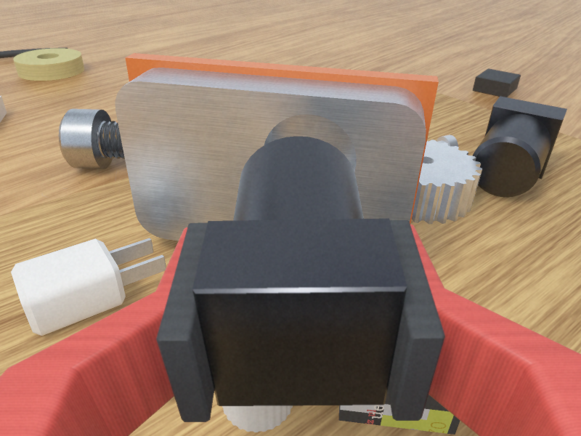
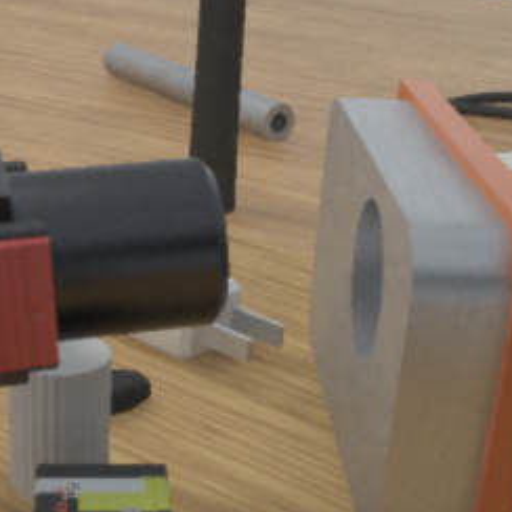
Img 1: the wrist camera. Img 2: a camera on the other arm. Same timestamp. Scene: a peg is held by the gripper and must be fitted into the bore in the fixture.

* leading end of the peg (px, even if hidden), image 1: [297, 184]
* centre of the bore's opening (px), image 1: [308, 159]
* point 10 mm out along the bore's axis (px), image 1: [303, 173]
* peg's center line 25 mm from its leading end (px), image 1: [298, 244]
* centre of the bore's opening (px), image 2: [366, 280]
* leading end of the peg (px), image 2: [211, 240]
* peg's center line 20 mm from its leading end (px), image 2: [106, 251]
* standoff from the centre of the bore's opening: 30 mm
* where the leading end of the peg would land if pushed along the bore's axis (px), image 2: [371, 247]
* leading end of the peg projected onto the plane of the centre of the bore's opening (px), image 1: [314, 139]
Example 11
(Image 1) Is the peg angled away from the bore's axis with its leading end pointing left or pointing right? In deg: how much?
12° left
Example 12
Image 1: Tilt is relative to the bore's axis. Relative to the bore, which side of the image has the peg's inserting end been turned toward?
Left
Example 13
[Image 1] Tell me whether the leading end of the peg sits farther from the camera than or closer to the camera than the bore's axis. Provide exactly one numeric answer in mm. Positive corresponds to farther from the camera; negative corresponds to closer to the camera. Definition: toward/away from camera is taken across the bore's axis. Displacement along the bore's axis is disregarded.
-8
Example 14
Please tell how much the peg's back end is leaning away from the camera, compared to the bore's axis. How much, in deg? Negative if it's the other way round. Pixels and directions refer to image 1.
1
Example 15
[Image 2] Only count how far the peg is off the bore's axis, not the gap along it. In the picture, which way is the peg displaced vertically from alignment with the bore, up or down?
Up
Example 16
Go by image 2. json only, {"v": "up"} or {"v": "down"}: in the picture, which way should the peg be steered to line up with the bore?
{"v": "down"}
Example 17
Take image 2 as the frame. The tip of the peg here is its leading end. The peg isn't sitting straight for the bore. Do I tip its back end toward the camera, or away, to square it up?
Away
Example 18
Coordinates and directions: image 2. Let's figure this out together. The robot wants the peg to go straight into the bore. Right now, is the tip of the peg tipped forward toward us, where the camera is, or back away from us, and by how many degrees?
Back away from us, 9 degrees.
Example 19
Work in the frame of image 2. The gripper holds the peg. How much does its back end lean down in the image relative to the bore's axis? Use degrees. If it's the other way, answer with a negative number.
8
